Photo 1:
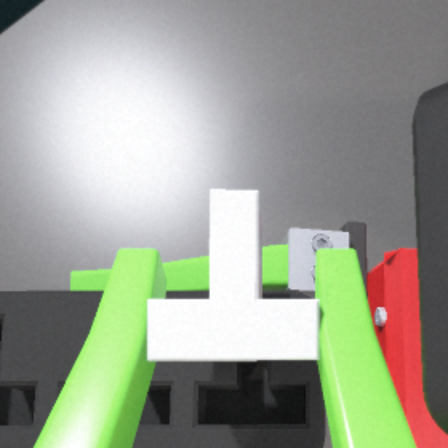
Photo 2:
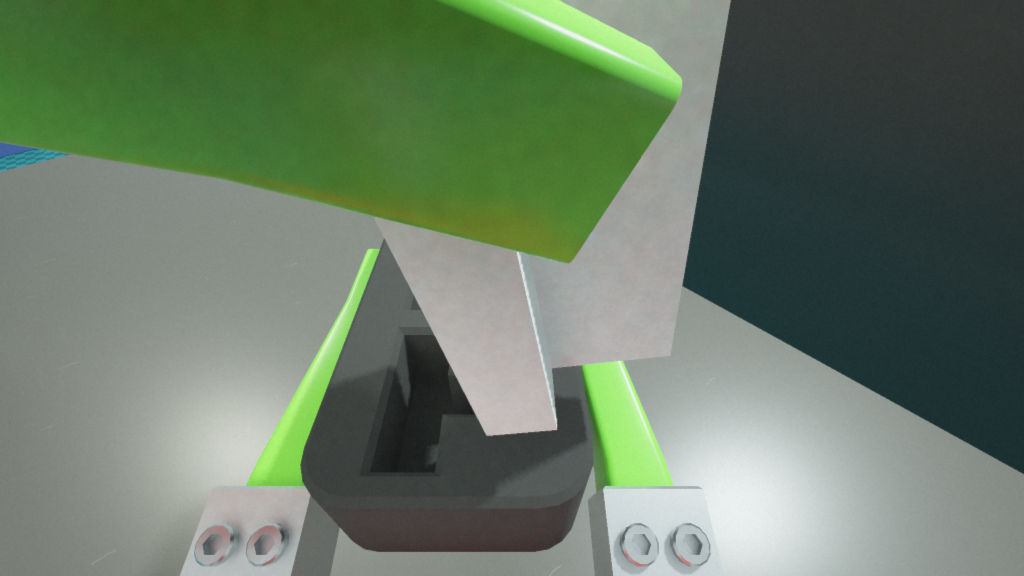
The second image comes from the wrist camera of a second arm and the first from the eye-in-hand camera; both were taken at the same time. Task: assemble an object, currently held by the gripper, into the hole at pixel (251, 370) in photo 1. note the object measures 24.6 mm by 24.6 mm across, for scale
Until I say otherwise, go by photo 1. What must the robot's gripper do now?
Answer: Tilt the object's rear end 2 degrees left and 10 degrees up in the image, pivoting on its tip. Shift the object 0.8 mm right and 16.3 mm down in the image. Then guide it straight in.
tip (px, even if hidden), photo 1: (246, 291)
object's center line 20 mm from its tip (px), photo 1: (242, 286)
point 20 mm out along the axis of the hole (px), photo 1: (245, 359)
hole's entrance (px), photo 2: (465, 390)
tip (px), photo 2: (574, 346)
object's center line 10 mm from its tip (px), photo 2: (568, 300)
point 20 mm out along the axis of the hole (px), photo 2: (453, 302)
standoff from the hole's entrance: 10.2 mm
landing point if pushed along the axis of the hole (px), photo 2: (567, 386)
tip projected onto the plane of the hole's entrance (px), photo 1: (249, 301)
